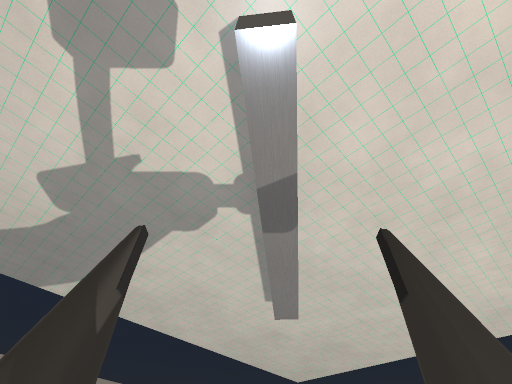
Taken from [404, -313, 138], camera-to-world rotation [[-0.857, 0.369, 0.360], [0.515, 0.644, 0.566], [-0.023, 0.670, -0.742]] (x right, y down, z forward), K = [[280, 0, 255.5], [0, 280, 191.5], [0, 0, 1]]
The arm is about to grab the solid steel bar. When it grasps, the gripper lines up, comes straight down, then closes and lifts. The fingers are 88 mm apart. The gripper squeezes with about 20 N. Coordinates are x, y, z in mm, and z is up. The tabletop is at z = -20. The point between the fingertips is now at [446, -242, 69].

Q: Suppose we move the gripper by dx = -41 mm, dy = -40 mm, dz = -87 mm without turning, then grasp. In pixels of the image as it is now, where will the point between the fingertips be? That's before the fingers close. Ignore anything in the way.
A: [294, 17]

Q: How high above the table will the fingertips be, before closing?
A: 2 mm

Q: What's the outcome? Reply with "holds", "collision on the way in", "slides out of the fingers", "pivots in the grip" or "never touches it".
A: pivots in the grip

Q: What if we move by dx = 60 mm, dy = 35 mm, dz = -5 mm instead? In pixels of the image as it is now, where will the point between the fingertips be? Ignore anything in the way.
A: [197, 295]

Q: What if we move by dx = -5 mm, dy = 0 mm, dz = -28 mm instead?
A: [271, 179]
